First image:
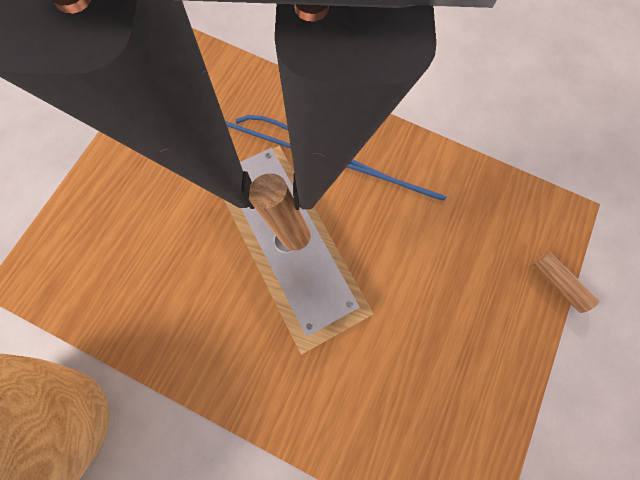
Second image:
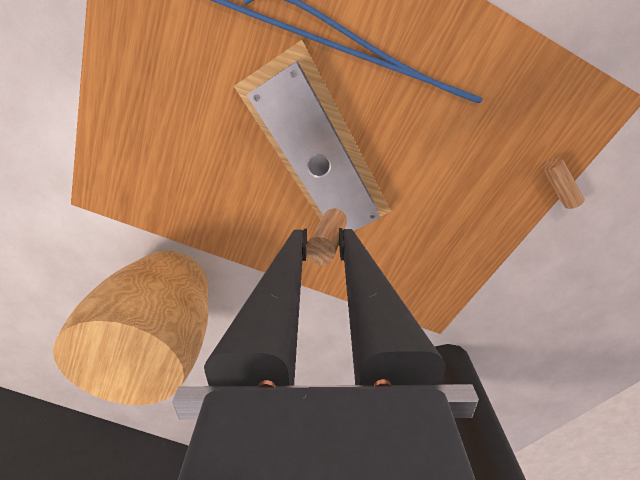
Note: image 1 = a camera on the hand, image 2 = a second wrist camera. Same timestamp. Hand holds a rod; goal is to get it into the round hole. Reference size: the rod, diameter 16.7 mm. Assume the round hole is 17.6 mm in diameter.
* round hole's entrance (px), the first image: [286, 240]
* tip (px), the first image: [295, 236]
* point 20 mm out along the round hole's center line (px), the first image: [284, 233]
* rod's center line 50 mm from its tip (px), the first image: [267, 190]
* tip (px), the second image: [334, 220]
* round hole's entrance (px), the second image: [318, 166]
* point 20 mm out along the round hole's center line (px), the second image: [318, 174]
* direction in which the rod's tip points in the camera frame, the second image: [0.20, -0.39, 0.90]
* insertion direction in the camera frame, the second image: [0.00, -0.51, 0.86]
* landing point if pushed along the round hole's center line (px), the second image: [331, 182]
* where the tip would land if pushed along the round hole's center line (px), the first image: [300, 259]

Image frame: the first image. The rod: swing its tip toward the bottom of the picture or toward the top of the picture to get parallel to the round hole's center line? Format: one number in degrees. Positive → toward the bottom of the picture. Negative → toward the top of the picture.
-7.6

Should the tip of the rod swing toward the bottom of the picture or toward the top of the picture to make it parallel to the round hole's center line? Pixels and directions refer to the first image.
up

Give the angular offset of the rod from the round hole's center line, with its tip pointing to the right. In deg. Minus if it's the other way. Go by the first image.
11.1

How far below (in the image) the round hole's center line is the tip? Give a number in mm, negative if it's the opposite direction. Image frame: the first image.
15.0
